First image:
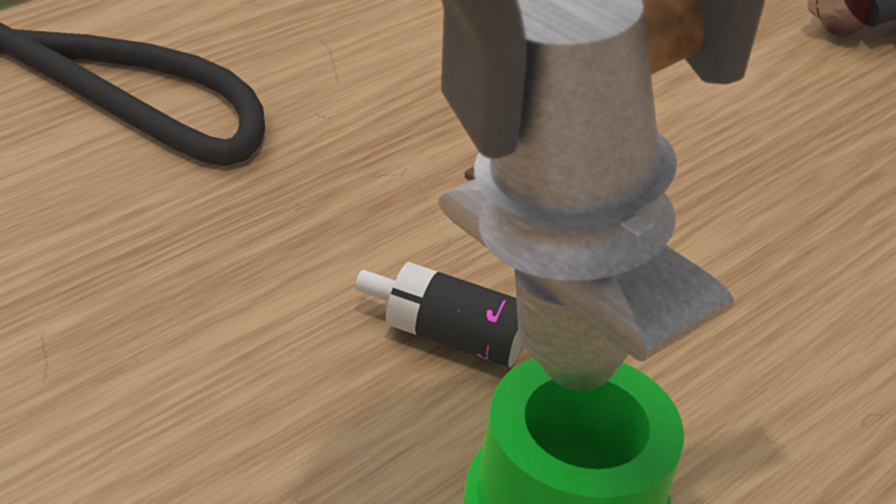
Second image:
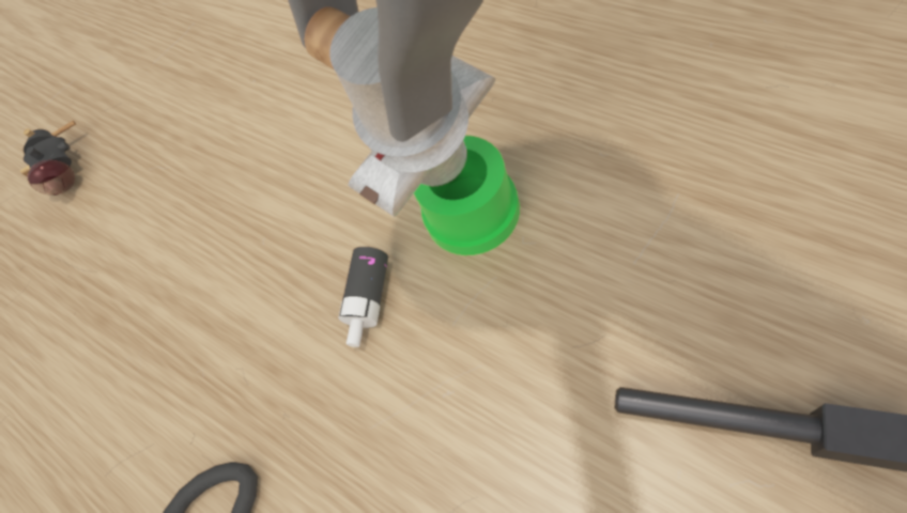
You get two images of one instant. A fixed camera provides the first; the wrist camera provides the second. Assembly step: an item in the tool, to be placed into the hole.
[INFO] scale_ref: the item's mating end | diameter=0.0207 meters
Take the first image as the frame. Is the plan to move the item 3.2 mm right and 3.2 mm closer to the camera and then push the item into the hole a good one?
Not yet. Tilt the item's top 11° right, pivoting on its leading end. Then make that move, and guide it straight in.
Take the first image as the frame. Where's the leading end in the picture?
x=580, y=365
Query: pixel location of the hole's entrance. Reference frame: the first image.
x=587, y=420
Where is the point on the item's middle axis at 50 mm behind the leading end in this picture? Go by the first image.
x=573, y=120
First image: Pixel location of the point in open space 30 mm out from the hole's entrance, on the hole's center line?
x=617, y=293
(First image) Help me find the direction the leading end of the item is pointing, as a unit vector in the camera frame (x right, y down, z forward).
[0.08, 0.79, 0.61]
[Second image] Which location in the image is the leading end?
x=441, y=167
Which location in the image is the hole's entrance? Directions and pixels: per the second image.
x=456, y=173
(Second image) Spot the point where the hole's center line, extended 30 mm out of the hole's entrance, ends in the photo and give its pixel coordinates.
x=435, y=119
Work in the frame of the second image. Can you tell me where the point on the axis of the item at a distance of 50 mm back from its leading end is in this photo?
x=396, y=88
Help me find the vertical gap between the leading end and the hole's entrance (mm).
9.5 mm
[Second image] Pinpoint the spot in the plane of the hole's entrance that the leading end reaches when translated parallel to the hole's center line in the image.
x=448, y=182
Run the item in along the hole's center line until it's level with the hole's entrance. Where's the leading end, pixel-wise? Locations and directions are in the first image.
x=572, y=403
